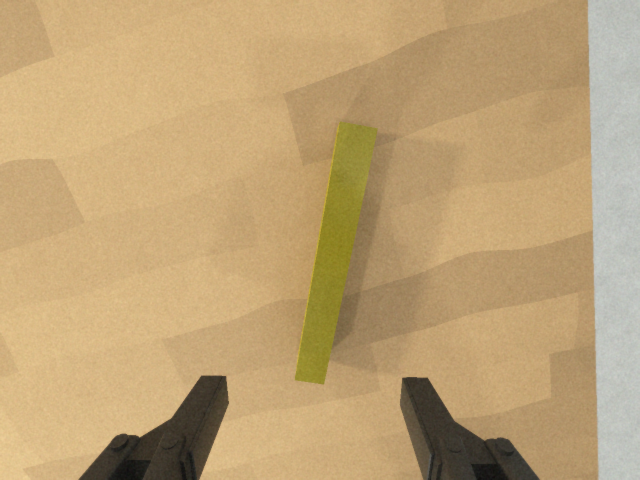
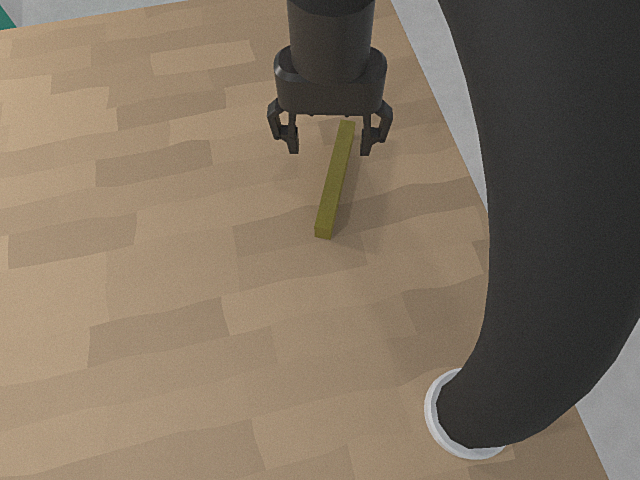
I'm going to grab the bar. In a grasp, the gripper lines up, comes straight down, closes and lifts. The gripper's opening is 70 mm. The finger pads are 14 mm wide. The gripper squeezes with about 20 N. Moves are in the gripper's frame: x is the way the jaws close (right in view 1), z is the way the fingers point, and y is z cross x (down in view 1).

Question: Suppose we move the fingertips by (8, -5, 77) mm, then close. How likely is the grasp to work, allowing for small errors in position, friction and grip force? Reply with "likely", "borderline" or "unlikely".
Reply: borderline

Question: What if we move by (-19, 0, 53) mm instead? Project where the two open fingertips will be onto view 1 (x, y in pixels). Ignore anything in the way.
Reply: (224, 319) and (343, 319)

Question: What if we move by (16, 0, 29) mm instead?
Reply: (277, 345) and (417, 346)

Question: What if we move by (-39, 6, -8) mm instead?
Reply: (122, 416) and (304, 418)

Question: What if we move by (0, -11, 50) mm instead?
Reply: (254, 304) and (378, 305)
